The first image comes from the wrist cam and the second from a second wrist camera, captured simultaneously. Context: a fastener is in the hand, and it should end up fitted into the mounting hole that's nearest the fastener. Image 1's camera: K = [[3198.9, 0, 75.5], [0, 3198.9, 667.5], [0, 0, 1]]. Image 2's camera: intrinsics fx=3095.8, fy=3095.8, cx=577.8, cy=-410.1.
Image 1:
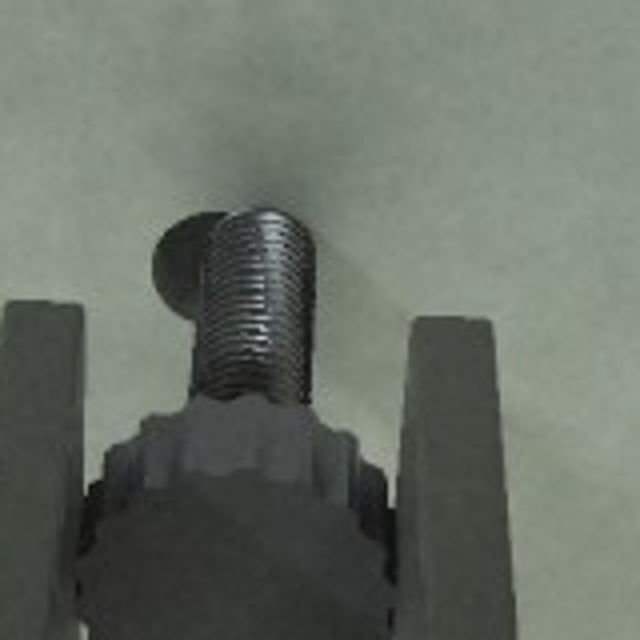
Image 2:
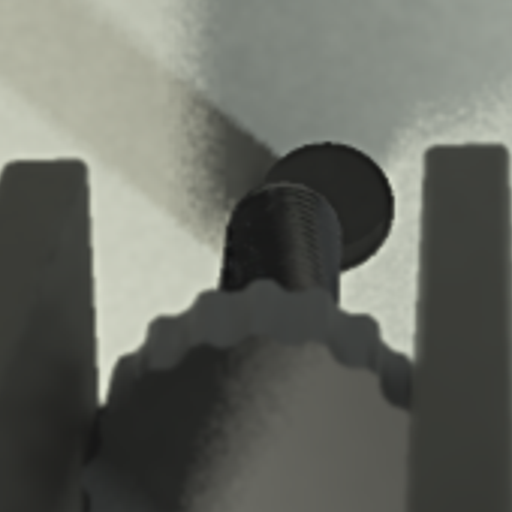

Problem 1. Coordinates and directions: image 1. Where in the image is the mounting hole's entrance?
(218, 270)
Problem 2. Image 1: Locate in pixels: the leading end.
(260, 253)
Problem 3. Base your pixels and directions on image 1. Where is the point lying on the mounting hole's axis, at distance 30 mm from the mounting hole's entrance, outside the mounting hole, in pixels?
(182, 614)
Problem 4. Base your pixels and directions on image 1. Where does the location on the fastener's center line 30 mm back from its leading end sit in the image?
(234, 595)
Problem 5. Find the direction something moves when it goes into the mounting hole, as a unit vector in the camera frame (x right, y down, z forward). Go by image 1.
[0.09, -0.61, 0.79]
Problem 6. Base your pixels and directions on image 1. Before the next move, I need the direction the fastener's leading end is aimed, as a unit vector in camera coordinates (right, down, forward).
[0.08, -0.61, 0.79]
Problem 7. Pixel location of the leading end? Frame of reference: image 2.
(284, 235)
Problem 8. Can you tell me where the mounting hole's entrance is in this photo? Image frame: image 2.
(325, 208)
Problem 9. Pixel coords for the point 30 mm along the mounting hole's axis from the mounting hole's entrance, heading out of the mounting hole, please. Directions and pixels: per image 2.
(312, 459)
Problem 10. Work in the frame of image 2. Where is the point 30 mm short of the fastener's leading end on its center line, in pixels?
(258, 495)
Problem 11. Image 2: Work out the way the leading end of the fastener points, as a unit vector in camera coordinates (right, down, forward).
[-0.06, -0.15, 0.99]
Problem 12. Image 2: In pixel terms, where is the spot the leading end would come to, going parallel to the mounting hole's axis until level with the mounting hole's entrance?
(284, 234)
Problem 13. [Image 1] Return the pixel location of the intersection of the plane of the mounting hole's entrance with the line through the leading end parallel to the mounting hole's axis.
(260, 251)
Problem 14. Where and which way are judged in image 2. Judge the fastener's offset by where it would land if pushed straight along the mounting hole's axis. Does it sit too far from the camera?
Yes.
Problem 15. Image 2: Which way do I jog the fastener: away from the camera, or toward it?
toward
